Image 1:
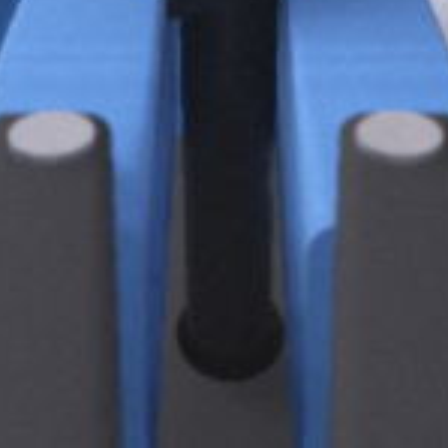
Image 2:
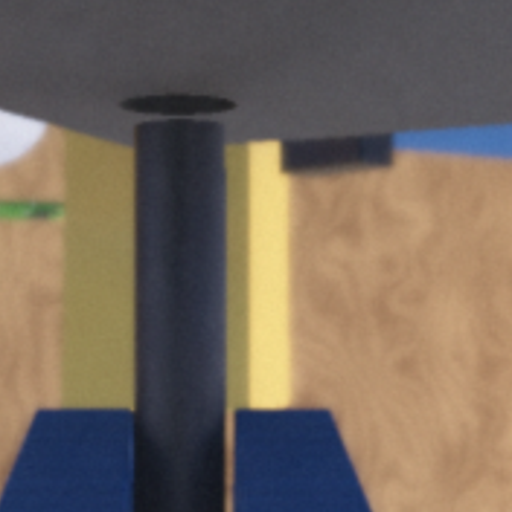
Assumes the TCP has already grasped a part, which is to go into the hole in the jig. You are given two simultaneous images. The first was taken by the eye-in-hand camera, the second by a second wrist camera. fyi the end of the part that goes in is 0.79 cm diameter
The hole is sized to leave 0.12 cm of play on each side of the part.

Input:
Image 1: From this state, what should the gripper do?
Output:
It's lined up and straight, so slide it straight in.
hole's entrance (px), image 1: (230,331)
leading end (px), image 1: (228,317)
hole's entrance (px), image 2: (177,105)
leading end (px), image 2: (180,126)
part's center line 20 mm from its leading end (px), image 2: (180,358)
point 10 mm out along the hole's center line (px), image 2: (177,219)
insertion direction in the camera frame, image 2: [0.00, -0.99, 0.13]
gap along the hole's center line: 1.9 mm
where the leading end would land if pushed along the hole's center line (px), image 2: (180,105)
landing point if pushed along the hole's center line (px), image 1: (228,329)
